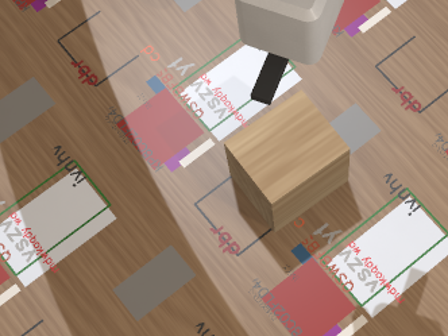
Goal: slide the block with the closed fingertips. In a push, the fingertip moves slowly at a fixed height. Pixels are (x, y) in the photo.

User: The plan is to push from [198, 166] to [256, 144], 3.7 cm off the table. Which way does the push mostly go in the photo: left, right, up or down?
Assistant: right

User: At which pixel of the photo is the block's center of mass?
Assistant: [288, 162]

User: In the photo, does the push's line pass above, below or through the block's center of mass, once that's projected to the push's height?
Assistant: Above it

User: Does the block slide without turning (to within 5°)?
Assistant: No
